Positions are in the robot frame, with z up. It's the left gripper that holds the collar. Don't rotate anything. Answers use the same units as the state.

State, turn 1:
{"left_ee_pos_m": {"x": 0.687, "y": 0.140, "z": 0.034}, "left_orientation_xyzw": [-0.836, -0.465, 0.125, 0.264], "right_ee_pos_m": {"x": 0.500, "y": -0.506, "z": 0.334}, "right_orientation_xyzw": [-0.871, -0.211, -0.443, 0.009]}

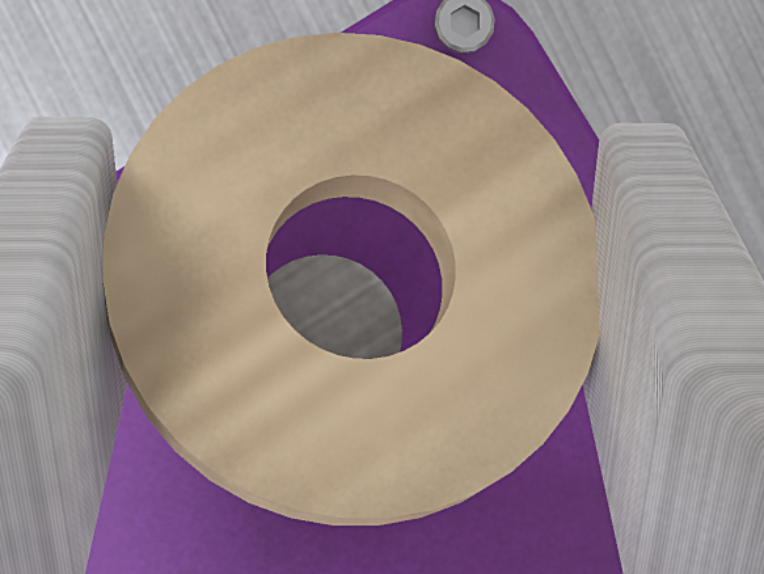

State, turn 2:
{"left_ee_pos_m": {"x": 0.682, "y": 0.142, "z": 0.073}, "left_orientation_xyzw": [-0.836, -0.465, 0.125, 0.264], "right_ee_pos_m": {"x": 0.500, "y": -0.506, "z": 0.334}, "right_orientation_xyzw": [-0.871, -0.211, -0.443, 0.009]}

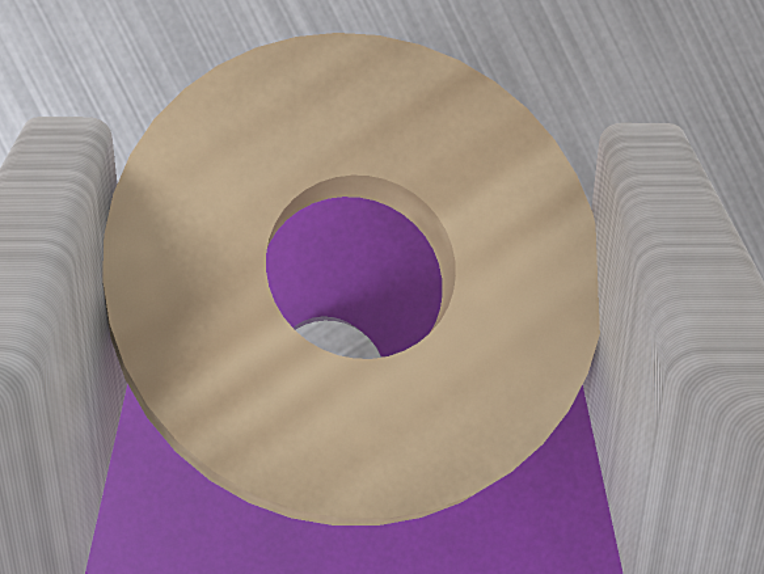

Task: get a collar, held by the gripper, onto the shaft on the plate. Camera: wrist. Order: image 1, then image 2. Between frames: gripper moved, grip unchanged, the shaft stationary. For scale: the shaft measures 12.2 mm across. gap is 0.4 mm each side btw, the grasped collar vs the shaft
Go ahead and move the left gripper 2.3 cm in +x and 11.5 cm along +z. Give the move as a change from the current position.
{"x": 0.023, "y": 0.000, "z": 0.115}

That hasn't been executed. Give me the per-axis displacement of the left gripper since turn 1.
{"x": -0.005, "y": 0.002, "z": 0.039}
